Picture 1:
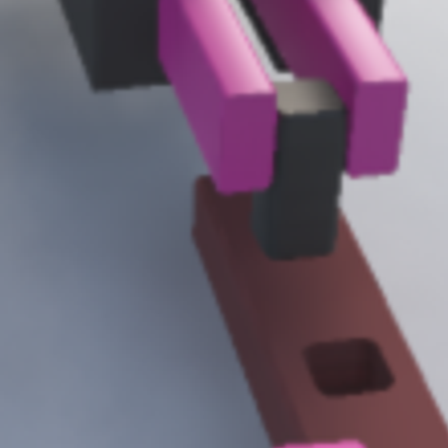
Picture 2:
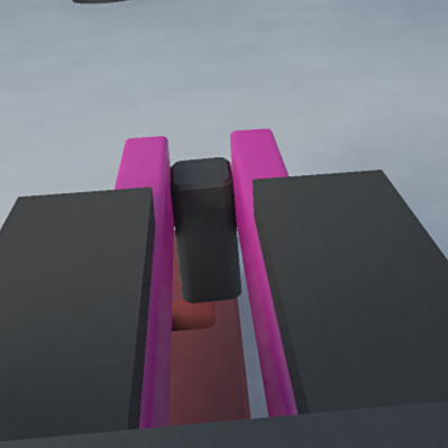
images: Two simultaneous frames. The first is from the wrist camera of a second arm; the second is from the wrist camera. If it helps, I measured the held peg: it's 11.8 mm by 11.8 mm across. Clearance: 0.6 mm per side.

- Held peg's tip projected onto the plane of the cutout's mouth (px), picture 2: x=216, y=350
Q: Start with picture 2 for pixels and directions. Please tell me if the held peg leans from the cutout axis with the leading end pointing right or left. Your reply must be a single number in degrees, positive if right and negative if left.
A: +1
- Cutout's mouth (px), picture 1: x=348, y=366
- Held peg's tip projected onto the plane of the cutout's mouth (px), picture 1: x=286, y=313
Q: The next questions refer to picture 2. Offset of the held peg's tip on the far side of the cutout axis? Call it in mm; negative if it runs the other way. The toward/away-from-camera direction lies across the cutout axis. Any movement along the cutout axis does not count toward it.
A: -14.8
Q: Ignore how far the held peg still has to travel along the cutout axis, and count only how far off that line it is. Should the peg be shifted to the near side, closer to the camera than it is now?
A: No
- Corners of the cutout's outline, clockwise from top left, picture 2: x=159, y=301, x=214, y=296, x=216, y=328, x=156, y=332
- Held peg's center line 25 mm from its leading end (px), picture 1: x=303, y=103
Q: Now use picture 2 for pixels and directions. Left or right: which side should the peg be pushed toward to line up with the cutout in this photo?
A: left
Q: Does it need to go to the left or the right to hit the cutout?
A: left
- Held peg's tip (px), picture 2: x=211, y=286
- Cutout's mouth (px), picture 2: x=186, y=314
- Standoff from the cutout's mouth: 15.0 mm
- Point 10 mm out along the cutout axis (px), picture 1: x=354, y=319
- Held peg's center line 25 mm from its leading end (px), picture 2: x=201, y=176
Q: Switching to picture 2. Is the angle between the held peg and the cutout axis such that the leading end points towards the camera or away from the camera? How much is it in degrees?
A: Away, 5°
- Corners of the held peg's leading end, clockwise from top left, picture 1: x=253, y=228, x=313, y=222, x=332, y=255, x=271, y=262
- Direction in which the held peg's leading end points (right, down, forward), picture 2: [0.07, 0.93, 0.37]
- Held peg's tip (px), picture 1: x=292, y=241
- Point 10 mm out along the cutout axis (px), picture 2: x=183, y=274
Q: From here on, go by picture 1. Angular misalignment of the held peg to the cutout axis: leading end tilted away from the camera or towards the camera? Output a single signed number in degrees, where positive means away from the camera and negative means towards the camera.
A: -5
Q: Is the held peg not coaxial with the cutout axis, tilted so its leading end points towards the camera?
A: Yes
